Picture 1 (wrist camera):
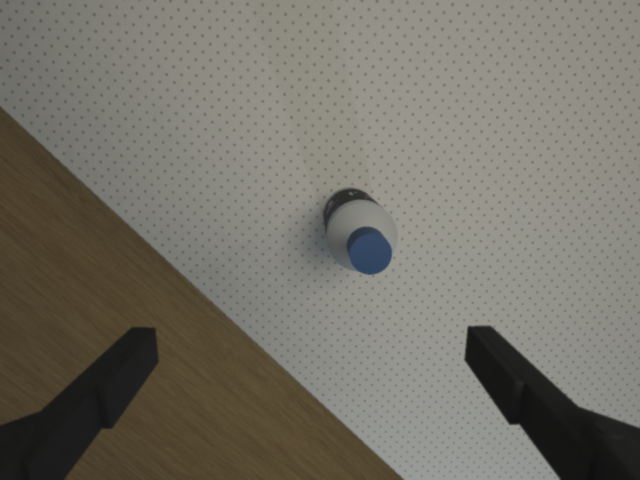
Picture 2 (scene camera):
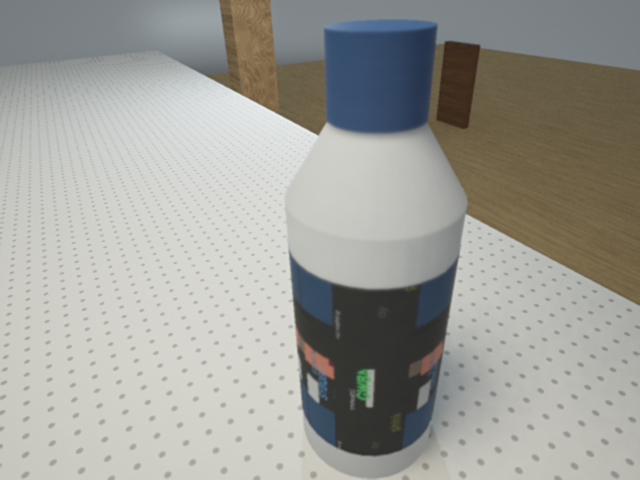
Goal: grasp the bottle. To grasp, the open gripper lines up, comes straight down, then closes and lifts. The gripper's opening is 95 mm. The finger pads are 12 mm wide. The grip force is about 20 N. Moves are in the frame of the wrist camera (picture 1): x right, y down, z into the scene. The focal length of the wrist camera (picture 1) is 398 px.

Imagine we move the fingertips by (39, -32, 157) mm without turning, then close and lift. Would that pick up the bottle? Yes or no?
Yes

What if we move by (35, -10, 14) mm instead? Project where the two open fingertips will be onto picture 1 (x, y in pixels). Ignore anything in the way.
(277, 305) and (552, 304)

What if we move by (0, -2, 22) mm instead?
(183, 322) and (442, 321)
